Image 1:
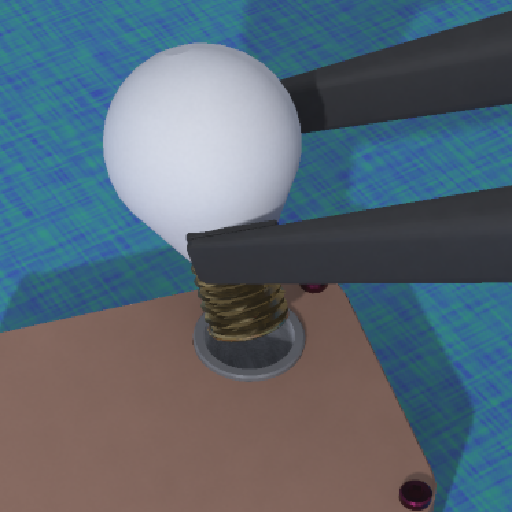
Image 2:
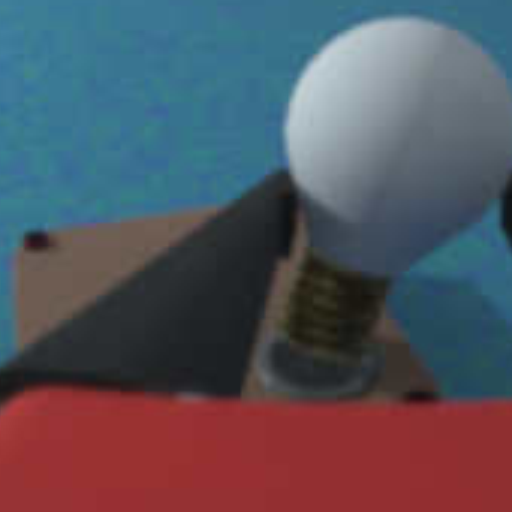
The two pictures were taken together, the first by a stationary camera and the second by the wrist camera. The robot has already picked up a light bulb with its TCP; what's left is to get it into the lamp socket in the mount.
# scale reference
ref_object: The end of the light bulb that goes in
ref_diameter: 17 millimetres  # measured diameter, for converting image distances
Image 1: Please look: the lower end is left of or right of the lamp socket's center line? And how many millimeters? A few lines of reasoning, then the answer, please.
Lower end at [249, 323], lamp socket at [249, 334]
Gap along the axis ≈ 3.5 mm
Pushed straight in, it lands at [249, 335]
Its miss has a component of 0.0 px left
Scale that way ≈ 5.03 px/mm
Offset = 0.0 / 5.03 = 0.0 mm
Answer: 0.0 mm

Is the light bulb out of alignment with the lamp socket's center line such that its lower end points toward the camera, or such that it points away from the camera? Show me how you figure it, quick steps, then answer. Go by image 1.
If it were straight, the light bulb would be seen about 43° from end-on
It's seen about 66° from end-on
Its tail end leans 66 - 43 = 23° away from the camera, so its lower end points toward the camera
Answer: Toward

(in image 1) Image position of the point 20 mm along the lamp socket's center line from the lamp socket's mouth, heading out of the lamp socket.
[250, 264]

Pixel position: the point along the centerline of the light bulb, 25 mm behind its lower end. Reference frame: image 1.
[219, 208]

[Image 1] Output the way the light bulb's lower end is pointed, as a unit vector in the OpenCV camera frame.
[0.23, 0.91, 0.35]

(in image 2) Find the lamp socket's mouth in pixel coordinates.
[320, 355]

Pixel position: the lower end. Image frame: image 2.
[318, 340]

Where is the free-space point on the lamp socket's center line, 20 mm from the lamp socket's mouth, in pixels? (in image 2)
[317, 262]

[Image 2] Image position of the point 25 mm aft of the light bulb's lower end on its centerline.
[371, 210]

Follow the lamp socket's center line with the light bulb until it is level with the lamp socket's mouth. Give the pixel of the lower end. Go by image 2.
[319, 355]

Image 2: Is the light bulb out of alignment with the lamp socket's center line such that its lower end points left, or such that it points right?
Left

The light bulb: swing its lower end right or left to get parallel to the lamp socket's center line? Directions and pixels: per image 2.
Right
